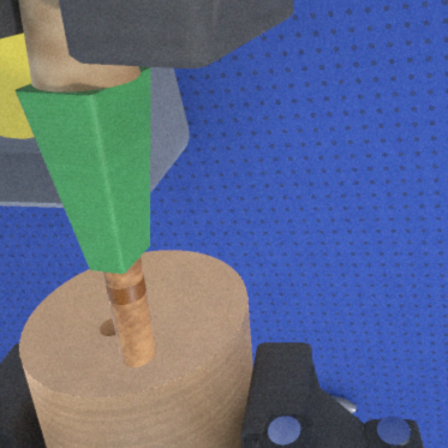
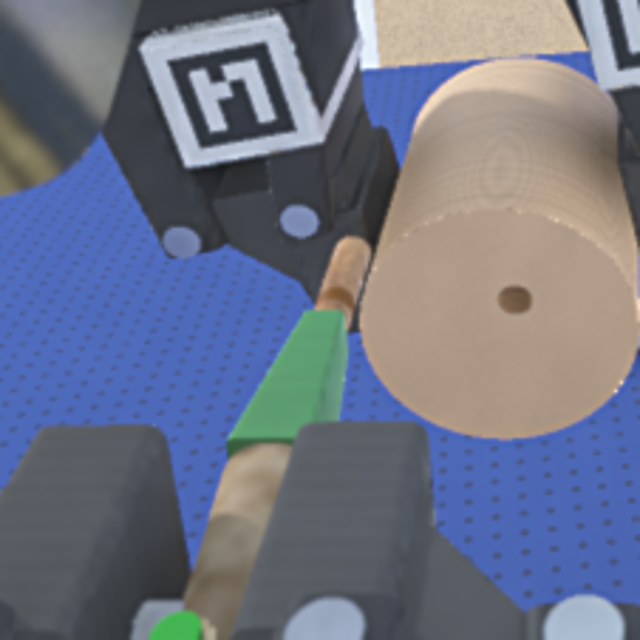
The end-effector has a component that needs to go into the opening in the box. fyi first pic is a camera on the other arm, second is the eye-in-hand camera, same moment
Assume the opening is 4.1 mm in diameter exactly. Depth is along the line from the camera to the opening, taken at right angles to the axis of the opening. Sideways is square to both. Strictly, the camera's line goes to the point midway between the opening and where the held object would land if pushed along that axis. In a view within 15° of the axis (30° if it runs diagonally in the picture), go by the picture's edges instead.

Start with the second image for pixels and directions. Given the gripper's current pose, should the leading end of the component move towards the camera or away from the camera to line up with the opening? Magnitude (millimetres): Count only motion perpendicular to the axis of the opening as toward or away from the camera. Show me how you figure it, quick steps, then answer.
The second image: leading end at (353, 251), opening at (515, 300)
The first image: leading end at (138, 355), opening at (114, 326)
Let g be the gap along the axis, d the offset away from the second image's camera, and s the offset to the right in the second image
s ≈ -18.1 mm
In the second image it looks -3.0 mm out along the axis: 0.62 g + 0.78 d + 0.08 s = -3.0
In the first image it looks 1.8 mm across the axis (right is positive): 0.8 d - 0.6 s = 1.8
Solving: g = 11.7 mm, d = -11.3 mm
Final answer: away, 11.3 mm
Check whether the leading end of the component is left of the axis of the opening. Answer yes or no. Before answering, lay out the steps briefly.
Leading end at (353, 251), opening at (515, 300)
Gap along the axis ≈ 12.0 mm
Pushed straight in, it lands at (375, 185)
Its miss has a component of 160.9 px left
Scale that way ≈ 8.91 px/mm
Offset = 160.9 / 8.91 = 18.1 mm
Final answer: yes
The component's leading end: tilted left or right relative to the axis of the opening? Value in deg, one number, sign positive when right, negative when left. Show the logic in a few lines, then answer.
Leading end at (353, 251)
30 mm back along its center line: (276, 482)
If it were straight, that would be at (276, 482)
The difference has a component of 0.0 px right
At about 12.83 px/mm, that's 0.0 / 12.83 = 0.0 mm
Its back end leans asin(0.0 / 30) = 0° that way
Final answer: 0
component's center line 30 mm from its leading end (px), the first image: (88, 81)
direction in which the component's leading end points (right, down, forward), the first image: [0.00, 0.93, 0.38]
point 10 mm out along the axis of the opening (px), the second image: (507, 360)
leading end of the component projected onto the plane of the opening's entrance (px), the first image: (153, 436)
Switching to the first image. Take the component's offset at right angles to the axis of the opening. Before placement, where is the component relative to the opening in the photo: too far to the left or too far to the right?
It's too far to the right.
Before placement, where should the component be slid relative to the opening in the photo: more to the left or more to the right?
It should be slid more to the left.
